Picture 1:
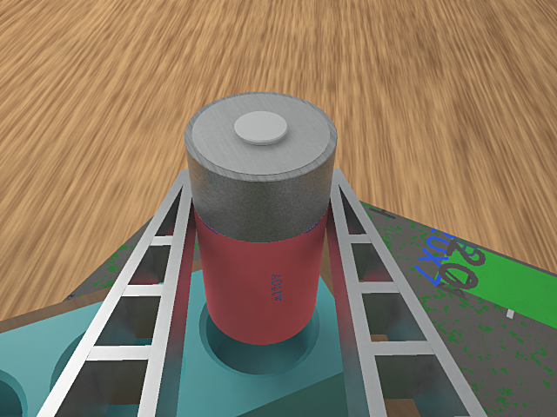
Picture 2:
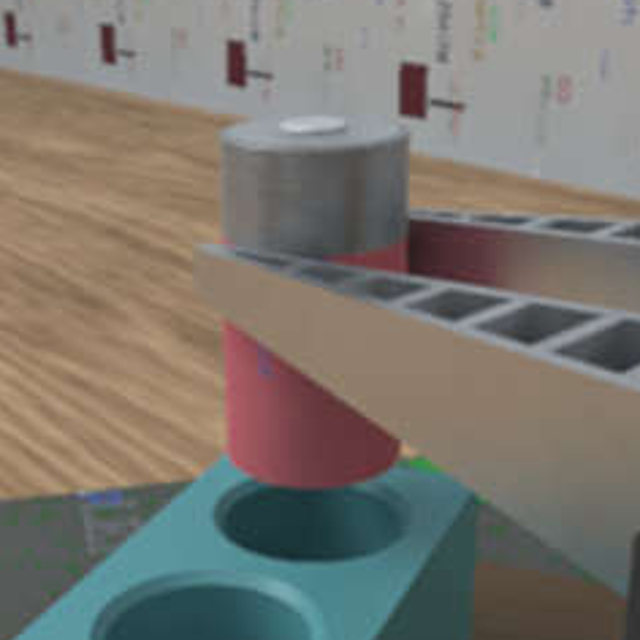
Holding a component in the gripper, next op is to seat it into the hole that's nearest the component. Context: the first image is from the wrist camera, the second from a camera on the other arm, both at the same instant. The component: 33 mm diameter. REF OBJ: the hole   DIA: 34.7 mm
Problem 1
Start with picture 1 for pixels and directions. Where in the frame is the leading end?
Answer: [261, 296]
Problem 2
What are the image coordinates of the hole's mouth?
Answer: [259, 321]
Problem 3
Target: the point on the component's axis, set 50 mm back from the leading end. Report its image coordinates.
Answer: [261, 169]
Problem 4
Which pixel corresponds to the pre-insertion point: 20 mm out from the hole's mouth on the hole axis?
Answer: [259, 283]
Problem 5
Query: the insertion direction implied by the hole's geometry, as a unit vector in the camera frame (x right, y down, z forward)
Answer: [-0.02, 0.72, 0.70]
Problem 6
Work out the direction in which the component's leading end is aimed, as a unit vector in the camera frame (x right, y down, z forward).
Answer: [-0.02, 0.72, 0.70]
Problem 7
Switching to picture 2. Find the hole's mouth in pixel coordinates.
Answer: [311, 512]
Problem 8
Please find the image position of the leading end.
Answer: [313, 450]
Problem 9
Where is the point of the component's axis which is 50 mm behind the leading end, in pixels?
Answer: [313, 192]
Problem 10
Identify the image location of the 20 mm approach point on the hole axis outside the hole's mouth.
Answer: [311, 418]
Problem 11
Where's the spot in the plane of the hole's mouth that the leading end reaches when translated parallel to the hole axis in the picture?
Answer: [313, 511]
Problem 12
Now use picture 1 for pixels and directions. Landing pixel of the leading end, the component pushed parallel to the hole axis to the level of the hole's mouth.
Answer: [261, 320]
